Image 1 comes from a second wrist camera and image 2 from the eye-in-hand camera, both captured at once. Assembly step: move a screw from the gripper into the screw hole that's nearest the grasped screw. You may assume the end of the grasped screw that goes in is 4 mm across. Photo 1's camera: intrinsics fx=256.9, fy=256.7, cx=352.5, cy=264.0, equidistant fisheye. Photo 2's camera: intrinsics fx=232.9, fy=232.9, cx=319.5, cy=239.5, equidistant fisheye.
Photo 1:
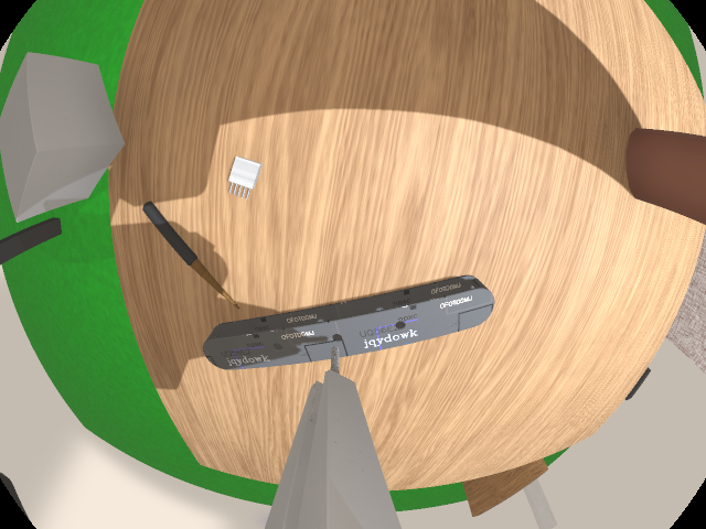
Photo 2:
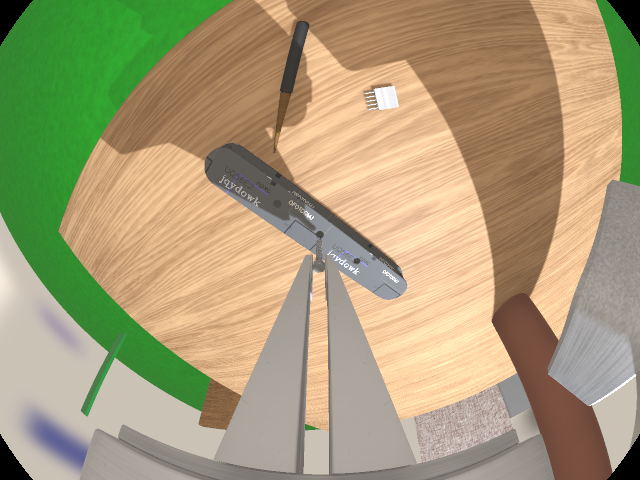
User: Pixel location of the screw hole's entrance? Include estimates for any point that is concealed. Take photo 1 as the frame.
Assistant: (336, 338)
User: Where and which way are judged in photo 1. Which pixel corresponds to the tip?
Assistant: (335, 349)
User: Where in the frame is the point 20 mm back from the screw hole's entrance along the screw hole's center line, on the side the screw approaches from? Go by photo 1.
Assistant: (335, 364)
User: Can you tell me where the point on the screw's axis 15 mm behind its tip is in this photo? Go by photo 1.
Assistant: (334, 370)
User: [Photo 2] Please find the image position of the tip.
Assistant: (319, 241)
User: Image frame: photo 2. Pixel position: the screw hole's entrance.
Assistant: (319, 234)
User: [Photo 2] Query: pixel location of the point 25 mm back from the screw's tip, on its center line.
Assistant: (319, 267)
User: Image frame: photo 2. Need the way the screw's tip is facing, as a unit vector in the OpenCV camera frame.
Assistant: [0.01, -0.53, 0.85]
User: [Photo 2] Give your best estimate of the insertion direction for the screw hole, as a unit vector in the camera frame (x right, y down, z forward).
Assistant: [0.01, -0.53, 0.85]
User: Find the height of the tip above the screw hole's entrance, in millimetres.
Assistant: 9 mm
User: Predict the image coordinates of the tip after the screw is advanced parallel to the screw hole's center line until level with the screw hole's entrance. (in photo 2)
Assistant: (319, 234)
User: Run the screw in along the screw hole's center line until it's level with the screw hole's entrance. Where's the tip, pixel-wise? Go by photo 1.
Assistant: (336, 337)
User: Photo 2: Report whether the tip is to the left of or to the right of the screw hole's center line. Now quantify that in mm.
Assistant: 0 mm
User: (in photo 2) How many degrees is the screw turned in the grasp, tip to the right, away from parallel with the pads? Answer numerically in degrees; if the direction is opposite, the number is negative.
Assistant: 0
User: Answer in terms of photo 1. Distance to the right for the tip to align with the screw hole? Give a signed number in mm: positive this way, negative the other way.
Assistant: 0
